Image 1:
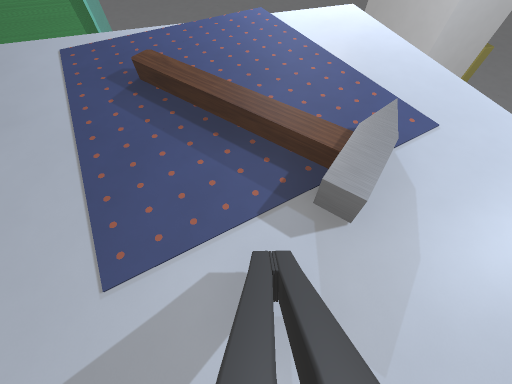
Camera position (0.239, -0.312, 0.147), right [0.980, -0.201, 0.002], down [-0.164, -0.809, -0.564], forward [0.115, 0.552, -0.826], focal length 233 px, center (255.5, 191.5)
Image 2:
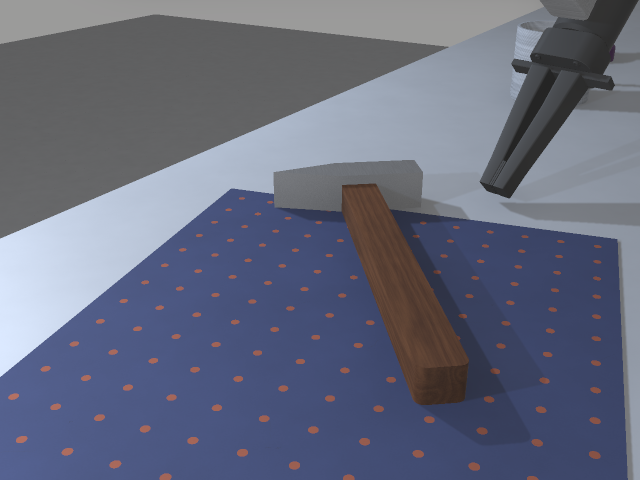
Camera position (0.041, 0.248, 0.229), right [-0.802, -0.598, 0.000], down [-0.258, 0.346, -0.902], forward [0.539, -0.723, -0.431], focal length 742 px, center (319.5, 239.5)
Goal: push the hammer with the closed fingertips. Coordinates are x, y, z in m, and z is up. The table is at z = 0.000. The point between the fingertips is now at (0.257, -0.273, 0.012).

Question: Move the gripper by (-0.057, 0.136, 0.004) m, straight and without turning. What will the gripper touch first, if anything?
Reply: Nothing
